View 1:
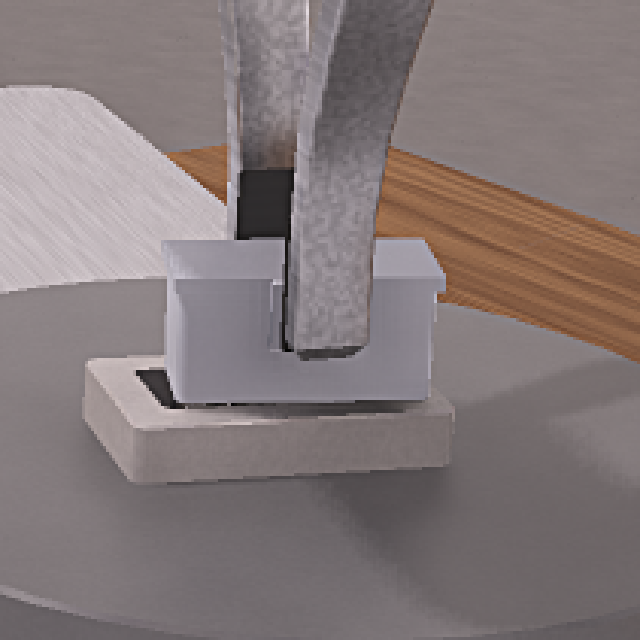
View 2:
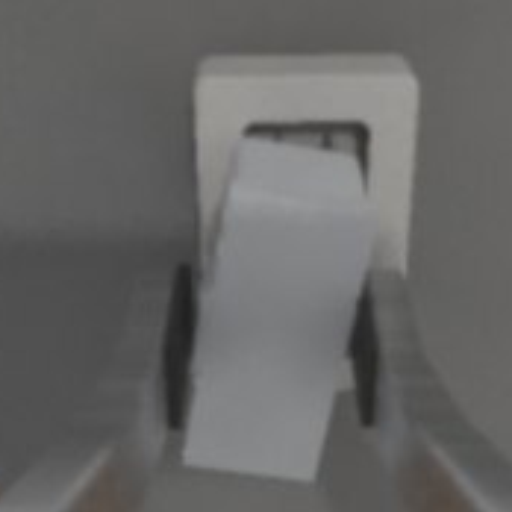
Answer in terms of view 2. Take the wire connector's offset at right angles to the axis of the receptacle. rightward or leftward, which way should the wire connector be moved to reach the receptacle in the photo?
rightward
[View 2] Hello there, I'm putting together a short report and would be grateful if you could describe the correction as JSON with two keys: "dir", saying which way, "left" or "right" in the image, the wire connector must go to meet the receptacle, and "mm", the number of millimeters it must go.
{"dir": "right", "mm": 4.0}
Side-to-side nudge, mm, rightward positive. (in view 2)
4.0 mm
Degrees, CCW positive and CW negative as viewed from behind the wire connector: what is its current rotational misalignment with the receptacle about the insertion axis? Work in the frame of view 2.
-10°
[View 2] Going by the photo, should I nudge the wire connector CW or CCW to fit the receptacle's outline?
Nudge it 10° CCW.
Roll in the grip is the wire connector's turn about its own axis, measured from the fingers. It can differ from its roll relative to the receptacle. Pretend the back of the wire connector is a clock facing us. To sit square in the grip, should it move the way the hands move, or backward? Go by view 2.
It should move backward, 10°.
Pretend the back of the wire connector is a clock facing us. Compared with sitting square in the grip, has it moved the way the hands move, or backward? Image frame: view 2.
It has moved the way the hands move, 10°.
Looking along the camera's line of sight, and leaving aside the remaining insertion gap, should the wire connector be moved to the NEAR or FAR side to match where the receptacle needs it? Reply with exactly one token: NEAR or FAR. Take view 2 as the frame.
NEAR
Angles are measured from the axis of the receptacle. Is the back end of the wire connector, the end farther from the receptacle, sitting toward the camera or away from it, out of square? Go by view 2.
Toward the camera
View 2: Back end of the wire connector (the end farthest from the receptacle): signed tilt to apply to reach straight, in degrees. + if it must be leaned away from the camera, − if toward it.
2°
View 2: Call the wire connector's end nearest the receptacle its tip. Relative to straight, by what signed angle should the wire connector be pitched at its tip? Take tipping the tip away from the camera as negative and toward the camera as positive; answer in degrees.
+2°
